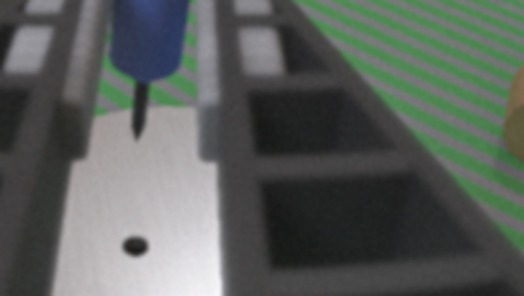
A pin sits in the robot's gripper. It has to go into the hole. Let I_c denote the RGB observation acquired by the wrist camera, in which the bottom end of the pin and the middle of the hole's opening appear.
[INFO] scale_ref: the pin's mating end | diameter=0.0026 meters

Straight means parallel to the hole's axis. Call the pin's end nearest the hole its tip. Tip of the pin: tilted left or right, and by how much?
Left by 4°
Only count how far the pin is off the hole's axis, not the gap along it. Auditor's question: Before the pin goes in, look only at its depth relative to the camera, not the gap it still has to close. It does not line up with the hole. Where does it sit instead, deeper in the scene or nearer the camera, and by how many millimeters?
Nearer the camera, 1.3 mm
